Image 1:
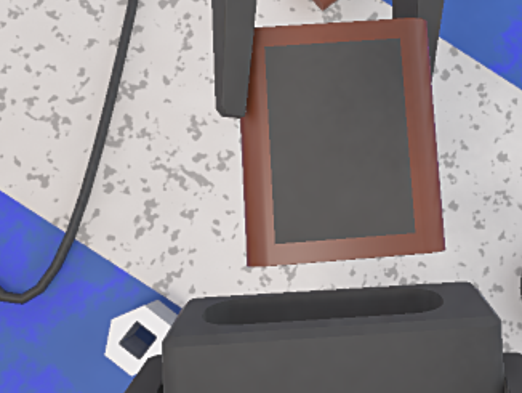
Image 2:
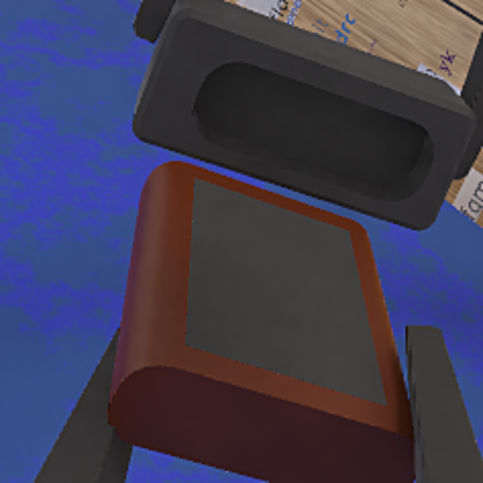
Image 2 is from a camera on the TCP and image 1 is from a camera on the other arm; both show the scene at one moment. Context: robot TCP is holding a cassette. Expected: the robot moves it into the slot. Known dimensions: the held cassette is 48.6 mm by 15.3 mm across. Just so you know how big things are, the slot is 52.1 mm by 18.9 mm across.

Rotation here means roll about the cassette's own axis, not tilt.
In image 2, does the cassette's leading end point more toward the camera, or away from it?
Away

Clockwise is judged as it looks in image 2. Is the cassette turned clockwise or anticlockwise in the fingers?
Clockwise

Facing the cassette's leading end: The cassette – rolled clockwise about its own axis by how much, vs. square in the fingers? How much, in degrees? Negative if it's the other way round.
-25

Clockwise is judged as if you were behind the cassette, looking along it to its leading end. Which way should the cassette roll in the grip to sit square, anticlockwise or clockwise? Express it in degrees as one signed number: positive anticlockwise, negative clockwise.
25

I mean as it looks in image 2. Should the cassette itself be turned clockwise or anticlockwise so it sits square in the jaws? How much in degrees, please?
Anticlockwise, 25°
